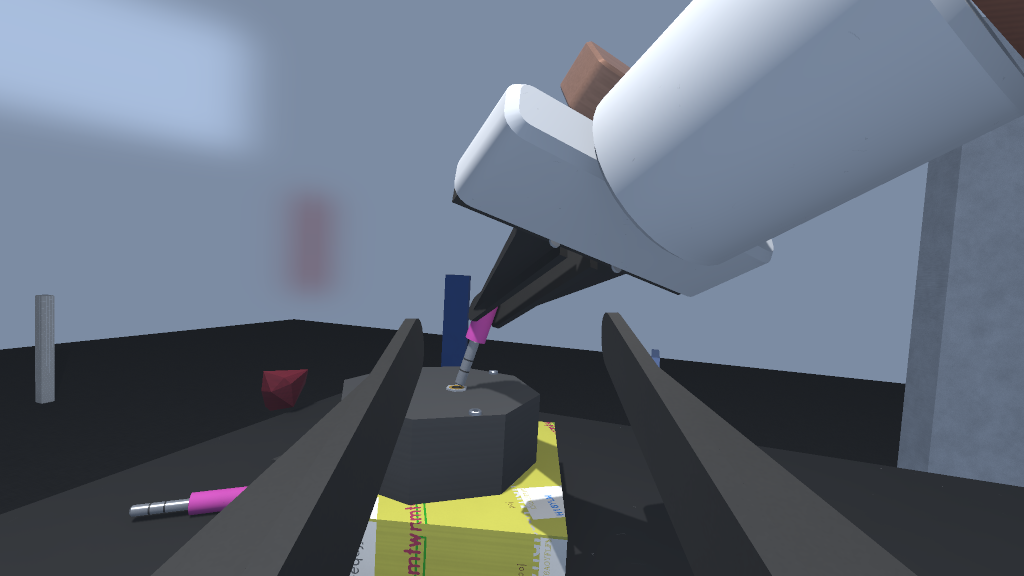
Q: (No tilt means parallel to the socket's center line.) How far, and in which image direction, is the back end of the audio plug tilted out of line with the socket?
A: 16° to the right
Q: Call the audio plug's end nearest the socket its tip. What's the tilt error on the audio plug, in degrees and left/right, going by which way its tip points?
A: 16° left
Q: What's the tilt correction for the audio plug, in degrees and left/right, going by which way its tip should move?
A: 16° right
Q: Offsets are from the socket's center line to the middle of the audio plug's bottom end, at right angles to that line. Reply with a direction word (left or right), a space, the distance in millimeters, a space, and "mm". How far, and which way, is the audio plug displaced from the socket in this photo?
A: right 1.6 mm
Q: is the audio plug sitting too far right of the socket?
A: yes
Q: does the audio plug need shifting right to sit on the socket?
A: no
